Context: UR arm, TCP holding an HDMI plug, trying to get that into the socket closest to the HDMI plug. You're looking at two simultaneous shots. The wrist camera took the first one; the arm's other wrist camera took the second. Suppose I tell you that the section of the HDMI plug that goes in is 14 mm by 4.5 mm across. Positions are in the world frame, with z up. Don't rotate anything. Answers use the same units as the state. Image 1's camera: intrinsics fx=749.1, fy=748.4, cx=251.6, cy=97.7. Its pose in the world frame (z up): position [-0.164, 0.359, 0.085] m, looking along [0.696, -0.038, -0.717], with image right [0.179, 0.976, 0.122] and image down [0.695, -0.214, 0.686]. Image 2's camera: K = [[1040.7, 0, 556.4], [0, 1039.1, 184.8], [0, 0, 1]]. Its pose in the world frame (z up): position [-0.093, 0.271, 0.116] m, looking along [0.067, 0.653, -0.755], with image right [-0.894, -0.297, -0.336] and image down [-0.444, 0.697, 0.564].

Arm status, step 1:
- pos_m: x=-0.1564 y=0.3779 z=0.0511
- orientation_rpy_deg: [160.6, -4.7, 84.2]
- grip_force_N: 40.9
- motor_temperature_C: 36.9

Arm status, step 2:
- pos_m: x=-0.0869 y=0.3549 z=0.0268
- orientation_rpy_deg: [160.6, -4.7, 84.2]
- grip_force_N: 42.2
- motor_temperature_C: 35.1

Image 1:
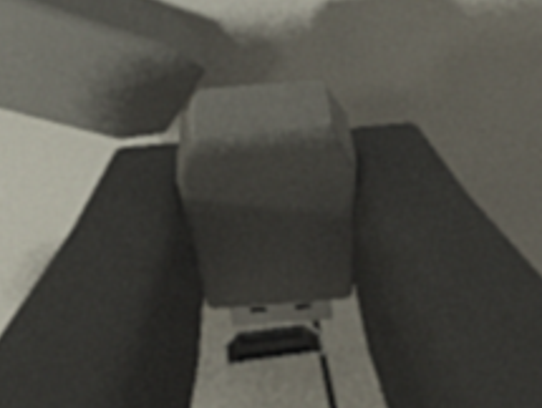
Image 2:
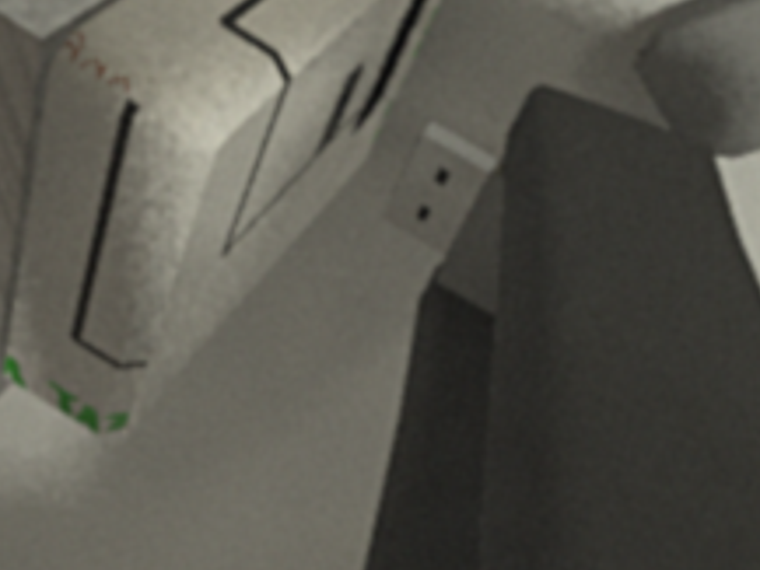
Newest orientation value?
[160.6, -4.7, 84.2]
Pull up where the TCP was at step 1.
x=-0.1564 y=0.3779 z=0.0511
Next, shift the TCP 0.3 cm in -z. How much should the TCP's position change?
x=0.0000 y=0.0000 z=-0.0030
